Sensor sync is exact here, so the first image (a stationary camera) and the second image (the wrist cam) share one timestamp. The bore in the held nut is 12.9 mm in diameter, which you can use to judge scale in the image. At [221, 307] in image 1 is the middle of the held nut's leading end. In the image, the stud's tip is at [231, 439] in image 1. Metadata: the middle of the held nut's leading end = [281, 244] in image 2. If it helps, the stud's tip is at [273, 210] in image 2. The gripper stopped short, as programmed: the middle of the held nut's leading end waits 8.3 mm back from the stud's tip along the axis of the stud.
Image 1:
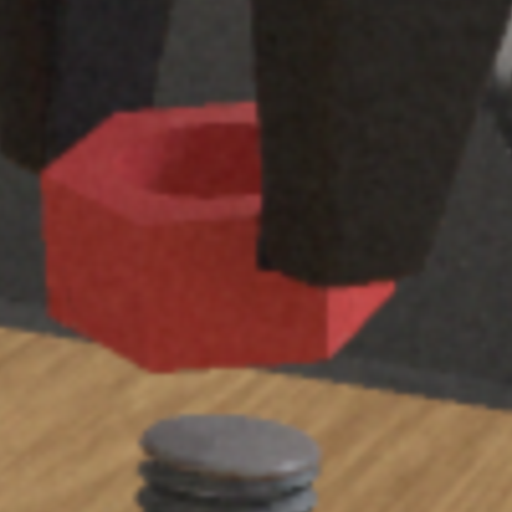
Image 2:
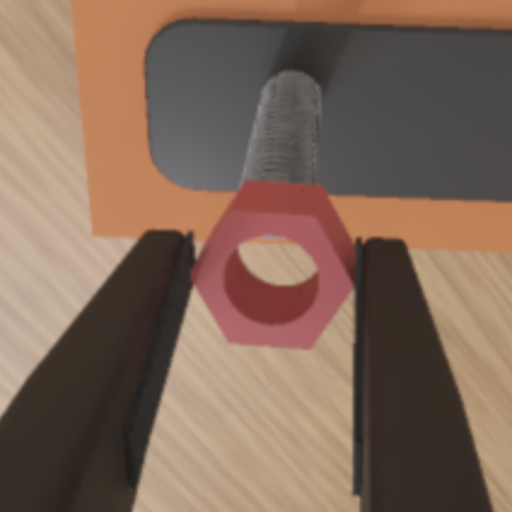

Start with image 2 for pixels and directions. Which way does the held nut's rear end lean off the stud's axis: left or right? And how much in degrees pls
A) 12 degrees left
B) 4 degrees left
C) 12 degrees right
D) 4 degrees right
B

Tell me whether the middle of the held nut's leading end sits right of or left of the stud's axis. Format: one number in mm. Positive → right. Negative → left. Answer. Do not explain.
2.1

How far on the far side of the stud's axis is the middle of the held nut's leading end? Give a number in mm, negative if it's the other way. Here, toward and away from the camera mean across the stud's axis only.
-0.4

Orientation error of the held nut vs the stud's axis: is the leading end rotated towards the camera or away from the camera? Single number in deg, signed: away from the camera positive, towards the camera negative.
10

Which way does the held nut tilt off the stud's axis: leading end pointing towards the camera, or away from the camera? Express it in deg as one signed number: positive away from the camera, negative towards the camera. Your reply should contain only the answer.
10
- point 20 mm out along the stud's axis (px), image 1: [258, 137]
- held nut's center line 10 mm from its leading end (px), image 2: [271, 280]
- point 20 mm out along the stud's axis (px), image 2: [257, 301]
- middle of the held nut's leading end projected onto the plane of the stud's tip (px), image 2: [286, 210]
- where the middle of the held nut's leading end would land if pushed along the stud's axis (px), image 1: [210, 430]
